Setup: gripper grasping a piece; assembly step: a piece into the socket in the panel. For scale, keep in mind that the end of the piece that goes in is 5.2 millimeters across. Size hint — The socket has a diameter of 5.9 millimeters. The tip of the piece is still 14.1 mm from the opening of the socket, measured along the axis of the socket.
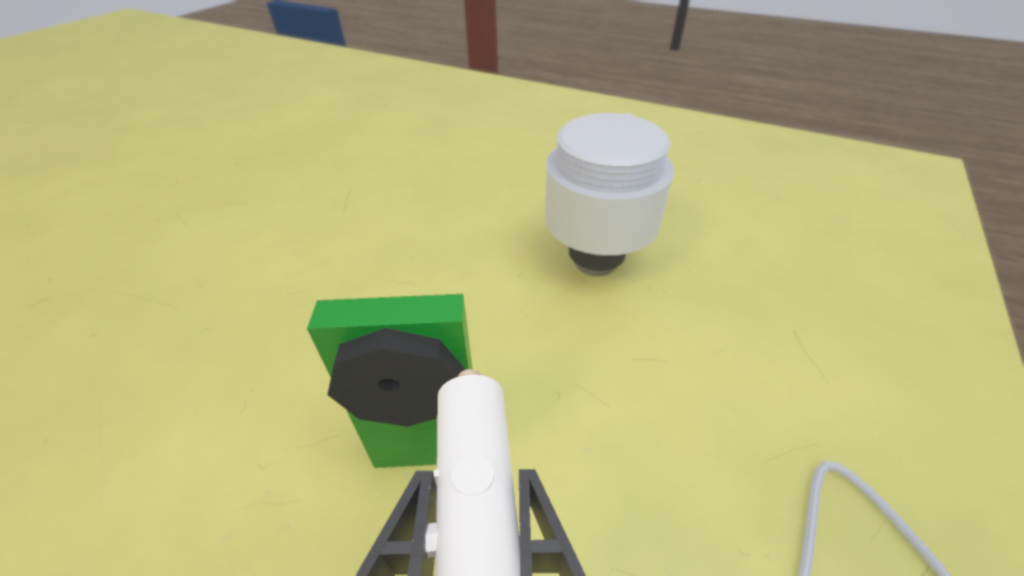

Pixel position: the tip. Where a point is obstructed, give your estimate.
(469, 376)
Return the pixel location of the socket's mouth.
(388, 384)
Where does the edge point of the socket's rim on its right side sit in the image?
(399, 385)
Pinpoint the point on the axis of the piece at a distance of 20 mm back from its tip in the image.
(474, 461)
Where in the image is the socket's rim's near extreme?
(388, 378)
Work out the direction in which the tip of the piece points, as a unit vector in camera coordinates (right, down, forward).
[-0.11, -0.65, 0.75]
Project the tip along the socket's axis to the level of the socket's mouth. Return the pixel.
(470, 328)
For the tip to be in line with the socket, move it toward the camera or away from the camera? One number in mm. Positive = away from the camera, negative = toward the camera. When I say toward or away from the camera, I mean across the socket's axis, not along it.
26.0
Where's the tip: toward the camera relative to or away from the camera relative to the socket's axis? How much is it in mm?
26.0 mm toward
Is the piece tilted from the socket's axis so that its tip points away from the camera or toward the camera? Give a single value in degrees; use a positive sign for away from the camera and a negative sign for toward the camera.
3
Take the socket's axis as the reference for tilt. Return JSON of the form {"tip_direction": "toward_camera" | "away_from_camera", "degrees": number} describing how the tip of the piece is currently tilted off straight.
{"tip_direction": "away_from_camera", "degrees": 3}
